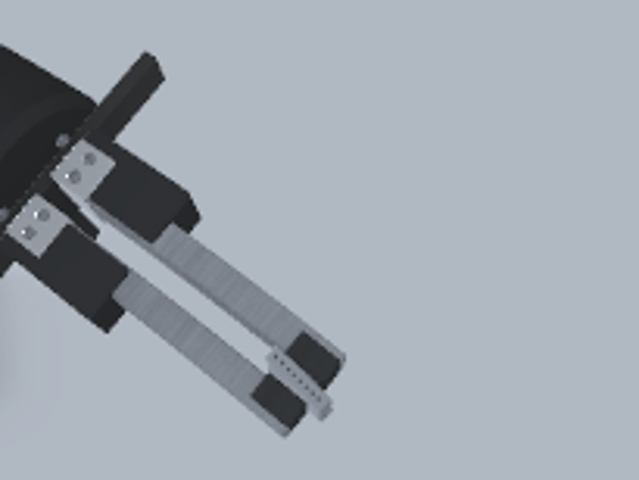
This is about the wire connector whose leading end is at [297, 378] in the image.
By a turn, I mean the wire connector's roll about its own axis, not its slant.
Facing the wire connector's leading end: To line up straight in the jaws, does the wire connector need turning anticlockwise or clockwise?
anticlockwise
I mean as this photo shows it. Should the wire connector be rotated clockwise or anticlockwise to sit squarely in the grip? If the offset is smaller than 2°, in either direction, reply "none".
anticlockwise
